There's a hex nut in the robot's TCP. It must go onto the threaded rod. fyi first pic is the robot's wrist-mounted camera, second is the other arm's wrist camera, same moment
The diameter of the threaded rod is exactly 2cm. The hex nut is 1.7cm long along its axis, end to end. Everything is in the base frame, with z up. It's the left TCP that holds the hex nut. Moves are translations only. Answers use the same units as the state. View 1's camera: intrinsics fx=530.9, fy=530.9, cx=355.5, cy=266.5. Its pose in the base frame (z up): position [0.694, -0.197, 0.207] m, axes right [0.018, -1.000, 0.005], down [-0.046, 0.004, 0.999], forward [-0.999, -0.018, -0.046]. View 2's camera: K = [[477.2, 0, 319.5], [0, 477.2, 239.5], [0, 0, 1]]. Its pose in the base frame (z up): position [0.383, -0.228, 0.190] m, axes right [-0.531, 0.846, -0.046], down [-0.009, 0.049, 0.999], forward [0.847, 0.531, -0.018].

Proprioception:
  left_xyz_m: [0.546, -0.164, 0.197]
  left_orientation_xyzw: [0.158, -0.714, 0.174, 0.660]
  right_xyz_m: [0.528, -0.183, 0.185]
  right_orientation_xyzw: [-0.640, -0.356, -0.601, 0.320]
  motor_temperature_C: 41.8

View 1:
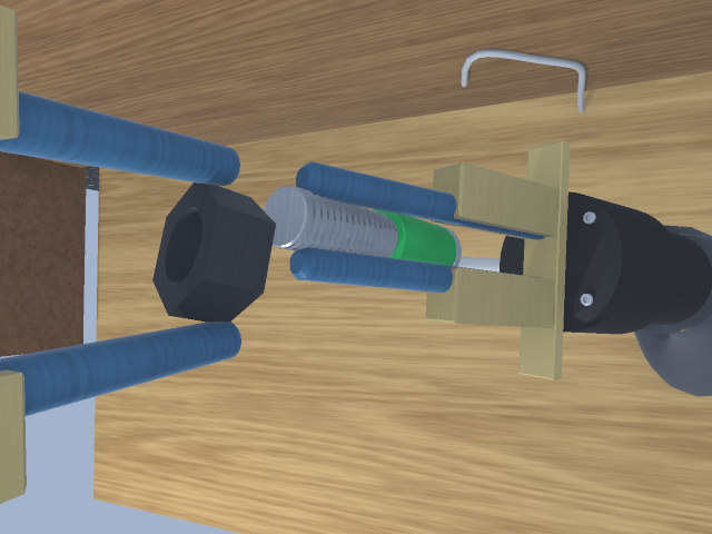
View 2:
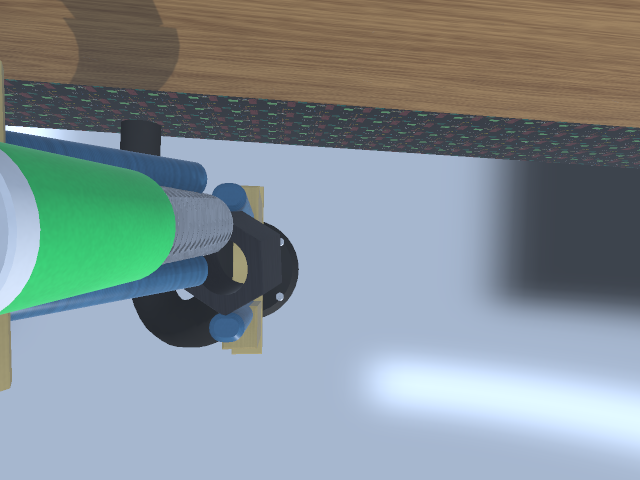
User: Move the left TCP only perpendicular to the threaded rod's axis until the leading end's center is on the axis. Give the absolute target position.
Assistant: [0.546, -0.165, 0.182]

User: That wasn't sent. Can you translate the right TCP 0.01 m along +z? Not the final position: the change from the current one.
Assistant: [0.000, 0.000, 0.010]

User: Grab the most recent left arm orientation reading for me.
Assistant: [0.158, -0.714, 0.174, 0.660]
